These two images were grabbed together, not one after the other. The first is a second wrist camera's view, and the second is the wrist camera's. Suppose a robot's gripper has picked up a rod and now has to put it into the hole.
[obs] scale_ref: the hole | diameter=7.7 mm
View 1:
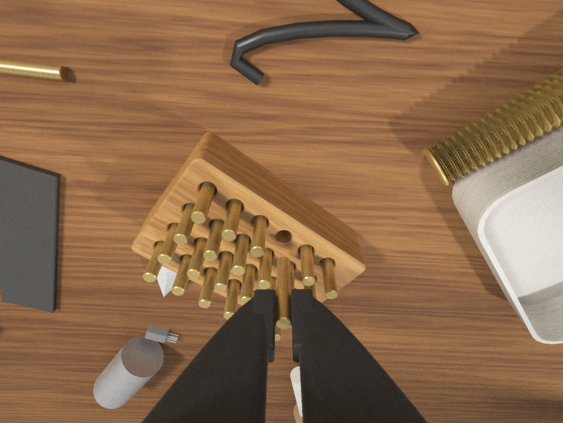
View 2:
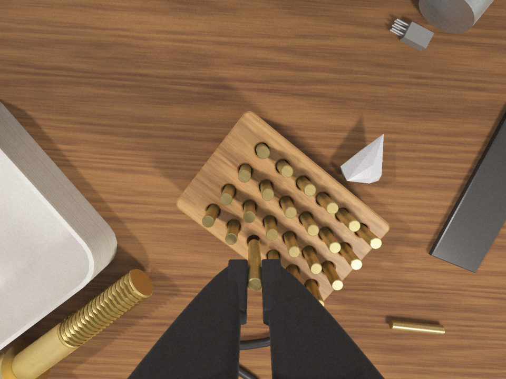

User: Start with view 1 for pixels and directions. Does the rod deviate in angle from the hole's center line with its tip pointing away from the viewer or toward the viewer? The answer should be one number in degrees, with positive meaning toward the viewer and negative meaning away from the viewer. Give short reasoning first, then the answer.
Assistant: Tip at [283, 261]
30 mm back along its center line: [283, 312]
If it were straight, that would be at [283, 317]
The difference has a component of 4.9 px toward the viewer
At about 1.71 px/mm, that's 4.9 / 1.71 = 2.9 mm
Its tail end leans asin(2.9 / 30) = 6° that way, so its tip points away from the viewer
=> -6

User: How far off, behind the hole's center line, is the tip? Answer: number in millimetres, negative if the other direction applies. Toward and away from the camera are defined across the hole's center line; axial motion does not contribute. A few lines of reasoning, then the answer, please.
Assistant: View 1: tip at [283, 261], hole at [283, 237]
View 2: tip at [254, 244], hole at [253, 241]
Let g be the gap along the axis, d the offset away from view 1's camera, and s the offset to the right in view 1
s ≈ -0.2 mm
In view 1 it looks 10.7 mm out along the axis: 0.64 g + 0.77 d = 10.7
In view 2 it looks 1.2 mm out along the axis: 0.35 g - 0.94 d = 1.2
Solving: g = 12.6 mm, d = 3.4 mm
=> 3.4

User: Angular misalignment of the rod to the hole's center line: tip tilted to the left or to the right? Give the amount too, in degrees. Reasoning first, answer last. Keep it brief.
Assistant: Tip at [283, 261]
30 mm back along its center line: [283, 312]
If it were straight, that would be at [283, 317]
The difference has a component of 0.2 px to the left
At about 2.69 px/mm, that's 0.2 / 2.69 = 0.1 mm
Its tail end leans asin(0.1 / 30) = 0° that way
=> 0 degrees
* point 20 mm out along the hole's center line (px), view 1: [283, 268]
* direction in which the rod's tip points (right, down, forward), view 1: [0.01, -0.50, 0.86]
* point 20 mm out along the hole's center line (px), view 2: [253, 256]
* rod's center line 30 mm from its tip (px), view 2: [254, 277]
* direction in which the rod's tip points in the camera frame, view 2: [0.00, -0.28, 0.96]
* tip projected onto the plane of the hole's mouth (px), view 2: [254, 235]
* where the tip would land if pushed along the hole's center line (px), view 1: [283, 242]
